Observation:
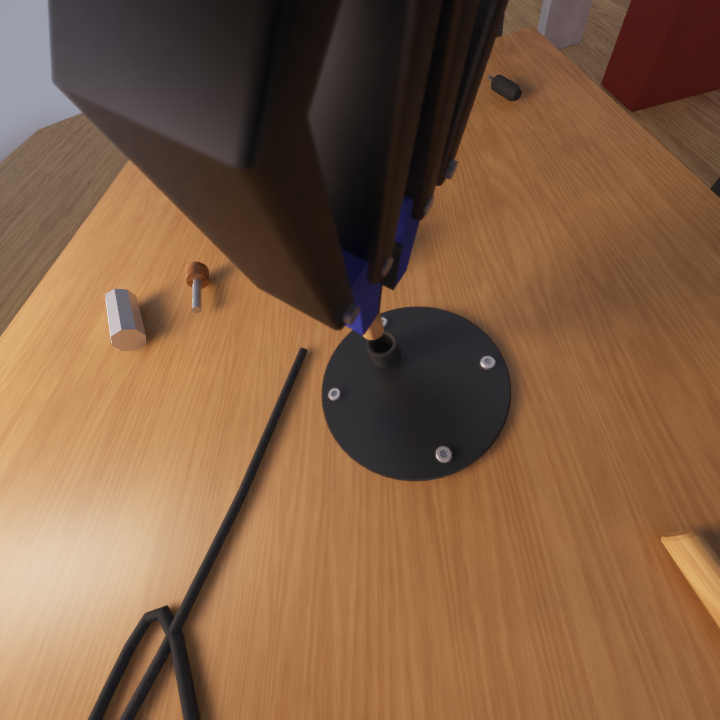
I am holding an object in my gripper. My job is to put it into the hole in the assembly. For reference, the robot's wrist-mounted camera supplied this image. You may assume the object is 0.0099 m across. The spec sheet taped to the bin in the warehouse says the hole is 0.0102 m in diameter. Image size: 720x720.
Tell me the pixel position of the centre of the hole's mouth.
(381, 342)
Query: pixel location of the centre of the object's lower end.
(373, 331)
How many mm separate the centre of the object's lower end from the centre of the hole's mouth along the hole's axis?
8.9 mm
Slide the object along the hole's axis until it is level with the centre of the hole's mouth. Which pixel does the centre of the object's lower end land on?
(377, 341)
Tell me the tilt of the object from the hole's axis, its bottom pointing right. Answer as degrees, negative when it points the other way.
-3
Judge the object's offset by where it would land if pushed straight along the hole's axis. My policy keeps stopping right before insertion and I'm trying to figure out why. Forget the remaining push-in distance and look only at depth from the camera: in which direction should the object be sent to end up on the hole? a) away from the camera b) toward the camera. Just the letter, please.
b
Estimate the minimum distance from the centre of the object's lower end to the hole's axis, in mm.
2.4 mm
